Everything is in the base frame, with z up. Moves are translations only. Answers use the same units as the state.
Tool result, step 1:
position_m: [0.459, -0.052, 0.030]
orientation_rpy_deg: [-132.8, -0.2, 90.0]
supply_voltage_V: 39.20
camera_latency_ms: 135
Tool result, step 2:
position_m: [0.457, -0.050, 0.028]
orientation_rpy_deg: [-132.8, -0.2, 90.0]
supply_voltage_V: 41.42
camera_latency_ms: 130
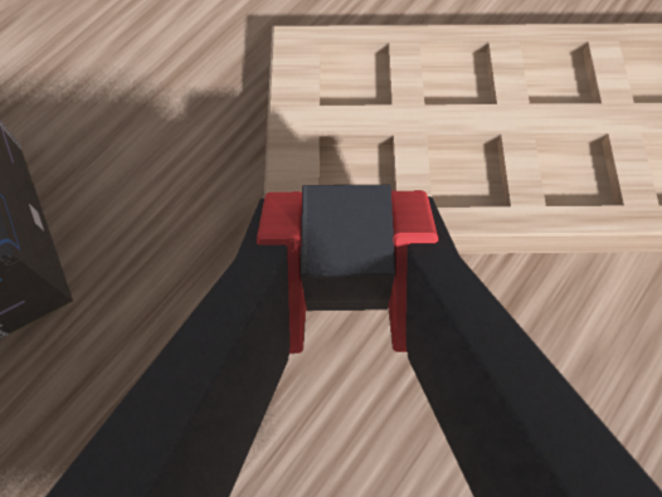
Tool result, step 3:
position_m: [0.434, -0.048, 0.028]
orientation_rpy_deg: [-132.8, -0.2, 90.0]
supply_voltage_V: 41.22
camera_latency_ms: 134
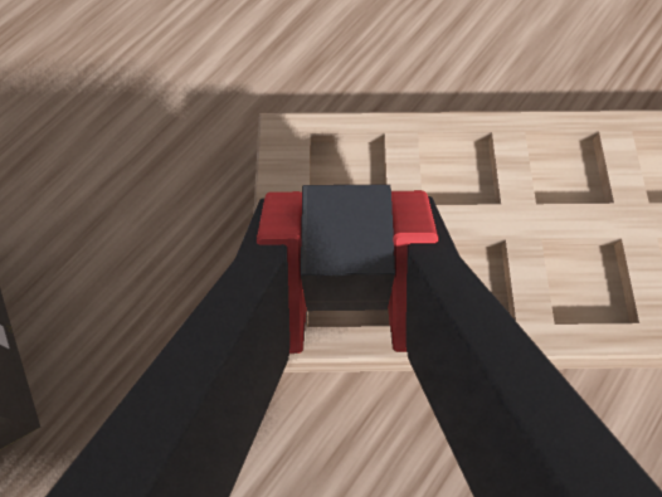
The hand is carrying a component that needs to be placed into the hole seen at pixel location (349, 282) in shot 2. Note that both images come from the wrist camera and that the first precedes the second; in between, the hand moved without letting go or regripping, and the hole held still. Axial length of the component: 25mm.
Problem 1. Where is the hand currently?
[0.434, -0.048, 0.028]
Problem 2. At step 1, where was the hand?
[0.459, -0.052, 0.030]
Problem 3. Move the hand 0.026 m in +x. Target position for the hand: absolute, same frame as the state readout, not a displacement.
[0.460, -0.048, 0.028]
